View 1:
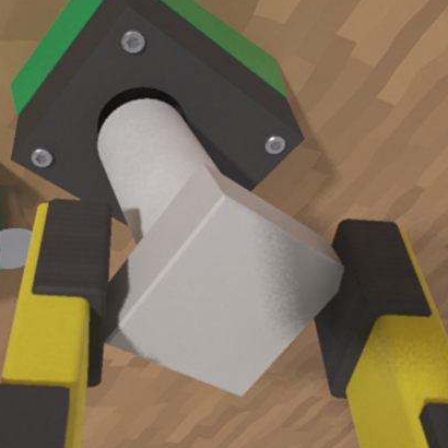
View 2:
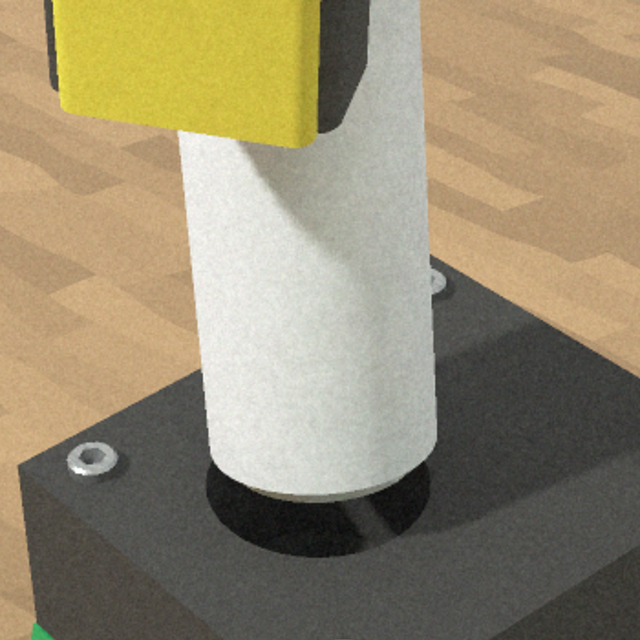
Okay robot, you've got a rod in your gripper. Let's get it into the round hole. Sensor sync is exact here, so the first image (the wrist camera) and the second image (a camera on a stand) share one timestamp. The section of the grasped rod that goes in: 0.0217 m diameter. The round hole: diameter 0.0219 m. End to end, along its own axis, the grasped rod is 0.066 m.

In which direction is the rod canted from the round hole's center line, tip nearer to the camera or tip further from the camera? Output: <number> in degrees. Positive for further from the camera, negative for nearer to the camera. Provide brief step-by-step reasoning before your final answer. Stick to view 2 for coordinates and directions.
If it were straight, the rod would be seen about 50° from end-on
It's seen about 61° from end-on
Its tail end leans 61 - 50 = 11° further from the camera, so its tip points nearer to the camera
Answer: -11

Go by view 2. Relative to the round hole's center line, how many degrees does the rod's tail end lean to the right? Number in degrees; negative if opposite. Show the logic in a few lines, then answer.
Tip at (323, 456)
30 mm back along its center line: (302, 164)
If it were straight, that would be at (323, 194)
The difference has a component of 21.0 px to the left
At about 11.4 px/mm, that's 21.0 / 11.4 = 1.8 mm
Its tail end leans asin(1.8 / 30) = 3° that way, so its tip points to the right
Answer: -3

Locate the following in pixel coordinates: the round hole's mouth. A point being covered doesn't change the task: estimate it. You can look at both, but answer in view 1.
(142, 128)

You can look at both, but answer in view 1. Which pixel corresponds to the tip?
(141, 138)

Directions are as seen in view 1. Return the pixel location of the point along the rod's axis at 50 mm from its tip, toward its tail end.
(204, 253)

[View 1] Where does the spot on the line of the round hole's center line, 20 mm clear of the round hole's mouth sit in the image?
(147, 173)

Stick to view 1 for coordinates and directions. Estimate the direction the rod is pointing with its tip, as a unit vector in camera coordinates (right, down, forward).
[-0.28, -0.54, 0.79]

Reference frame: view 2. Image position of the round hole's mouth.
(317, 482)

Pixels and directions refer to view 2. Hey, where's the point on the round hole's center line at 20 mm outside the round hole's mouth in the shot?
(317, 317)

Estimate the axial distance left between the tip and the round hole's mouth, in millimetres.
3.8 mm

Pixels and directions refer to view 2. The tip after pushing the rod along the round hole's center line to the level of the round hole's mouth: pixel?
(323, 486)

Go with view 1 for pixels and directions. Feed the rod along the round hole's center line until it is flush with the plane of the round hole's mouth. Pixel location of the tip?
(140, 130)
